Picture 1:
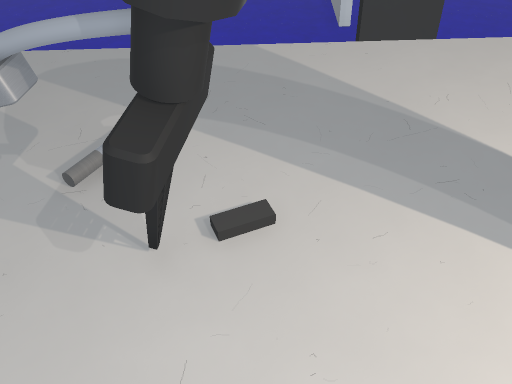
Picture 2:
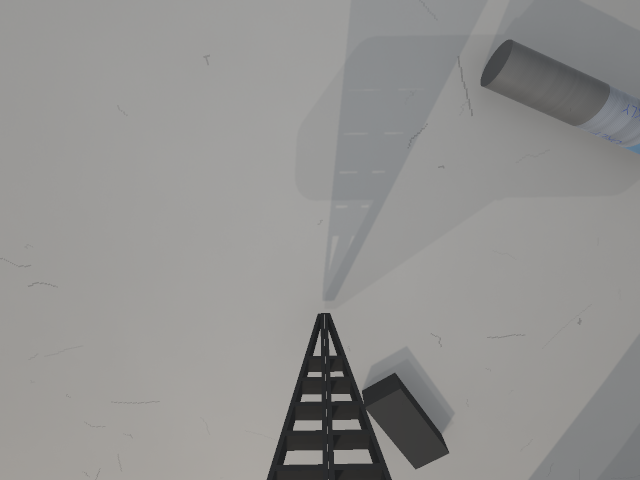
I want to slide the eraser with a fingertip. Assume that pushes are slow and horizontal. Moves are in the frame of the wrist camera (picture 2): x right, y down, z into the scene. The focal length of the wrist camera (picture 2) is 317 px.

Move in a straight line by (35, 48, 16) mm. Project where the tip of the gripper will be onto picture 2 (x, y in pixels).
(391, 404)

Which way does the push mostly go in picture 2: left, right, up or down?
down

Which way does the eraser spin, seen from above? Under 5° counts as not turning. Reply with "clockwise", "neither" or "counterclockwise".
neither
